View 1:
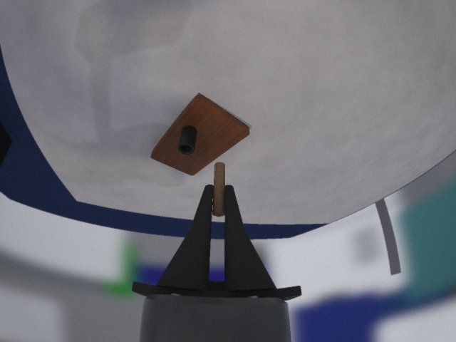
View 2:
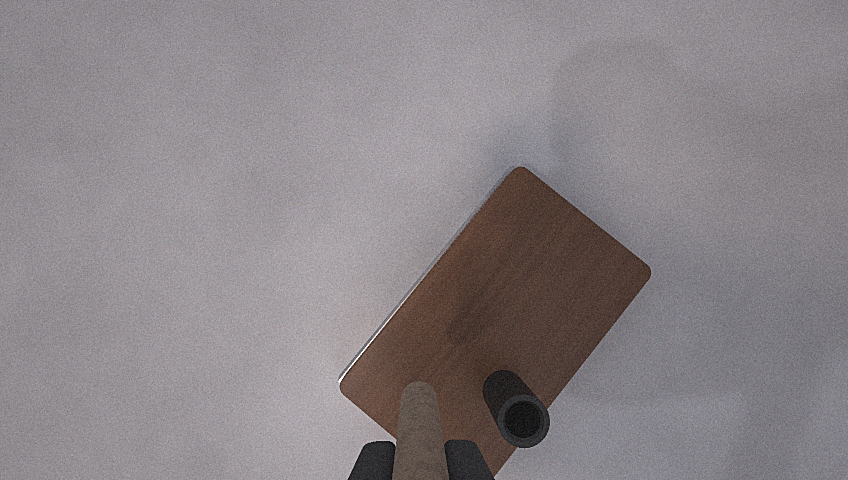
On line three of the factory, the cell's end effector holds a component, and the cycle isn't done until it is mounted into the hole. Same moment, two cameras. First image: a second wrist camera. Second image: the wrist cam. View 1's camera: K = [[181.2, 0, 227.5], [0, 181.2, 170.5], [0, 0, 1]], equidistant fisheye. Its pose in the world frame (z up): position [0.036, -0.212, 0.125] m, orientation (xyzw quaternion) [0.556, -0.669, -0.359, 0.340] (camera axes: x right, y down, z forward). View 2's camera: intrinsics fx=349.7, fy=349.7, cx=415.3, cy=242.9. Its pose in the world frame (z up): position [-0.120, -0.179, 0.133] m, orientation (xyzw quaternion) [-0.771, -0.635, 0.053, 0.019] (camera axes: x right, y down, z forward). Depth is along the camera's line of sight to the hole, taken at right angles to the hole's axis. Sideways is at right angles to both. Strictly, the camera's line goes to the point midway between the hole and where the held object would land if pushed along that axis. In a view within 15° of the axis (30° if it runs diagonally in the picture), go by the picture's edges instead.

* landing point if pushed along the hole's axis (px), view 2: (418, 386)
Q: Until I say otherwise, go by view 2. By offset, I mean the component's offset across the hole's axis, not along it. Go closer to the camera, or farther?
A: Farther.
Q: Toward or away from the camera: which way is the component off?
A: Toward the camera
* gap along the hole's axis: 9.1 mm
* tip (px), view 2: (418, 399)
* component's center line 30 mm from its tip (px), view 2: (420, 471)
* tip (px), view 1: (219, 165)
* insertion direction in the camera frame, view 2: [0.00, 0.05, 1.00]
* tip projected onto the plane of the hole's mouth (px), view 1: (220, 156)
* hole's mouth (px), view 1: (186, 149)
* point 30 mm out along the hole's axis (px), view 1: (180, 179)
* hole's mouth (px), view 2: (523, 421)
